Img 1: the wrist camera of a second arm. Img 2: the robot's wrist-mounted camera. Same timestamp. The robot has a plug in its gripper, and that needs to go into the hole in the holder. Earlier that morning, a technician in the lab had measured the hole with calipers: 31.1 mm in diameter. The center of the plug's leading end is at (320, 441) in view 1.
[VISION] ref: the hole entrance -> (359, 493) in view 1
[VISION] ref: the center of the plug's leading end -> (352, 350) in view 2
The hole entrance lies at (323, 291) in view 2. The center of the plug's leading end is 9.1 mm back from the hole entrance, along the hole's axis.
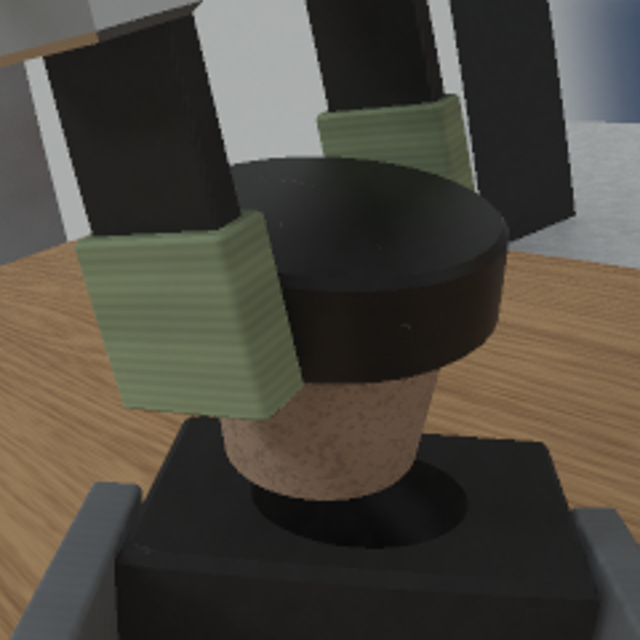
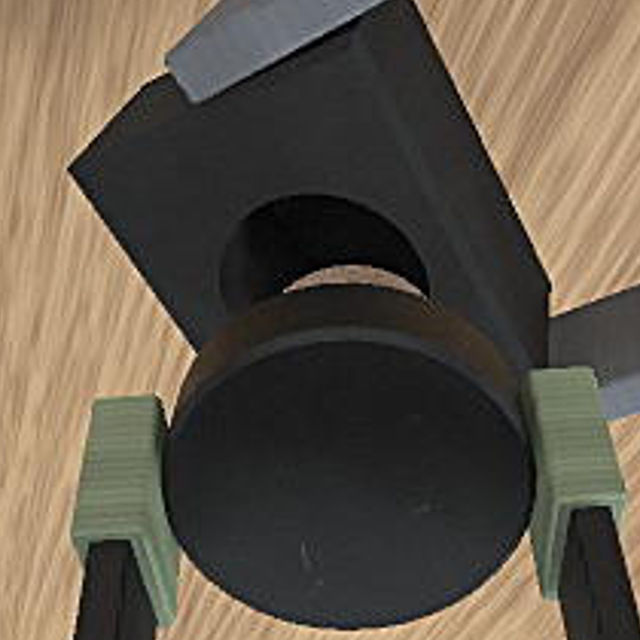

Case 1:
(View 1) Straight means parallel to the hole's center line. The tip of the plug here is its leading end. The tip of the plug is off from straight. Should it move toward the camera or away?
toward
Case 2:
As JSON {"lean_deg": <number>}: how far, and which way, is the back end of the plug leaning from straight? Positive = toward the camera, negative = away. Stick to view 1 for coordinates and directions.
{"lean_deg": 10}
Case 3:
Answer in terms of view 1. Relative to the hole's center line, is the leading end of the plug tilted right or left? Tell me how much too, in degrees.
0 deg
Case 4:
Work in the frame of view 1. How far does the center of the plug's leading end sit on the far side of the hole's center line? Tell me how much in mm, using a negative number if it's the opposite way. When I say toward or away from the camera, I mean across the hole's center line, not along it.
-3.4
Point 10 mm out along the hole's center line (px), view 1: (364, 428)
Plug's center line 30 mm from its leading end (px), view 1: (330, 234)
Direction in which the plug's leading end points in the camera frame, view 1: [-0.04, 0.85, 0.52]
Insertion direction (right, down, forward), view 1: [-0.05, 0.93, 0.36]
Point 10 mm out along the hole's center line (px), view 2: (309, 328)
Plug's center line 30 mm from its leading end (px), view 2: (349, 479)
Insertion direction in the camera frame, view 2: [0.13, -0.57, 0.81]
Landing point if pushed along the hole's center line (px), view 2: (363, 315)
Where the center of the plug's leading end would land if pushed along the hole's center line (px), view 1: (317, 501)
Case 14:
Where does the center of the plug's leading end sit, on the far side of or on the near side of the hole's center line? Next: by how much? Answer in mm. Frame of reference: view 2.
Far side, 1.7 mm
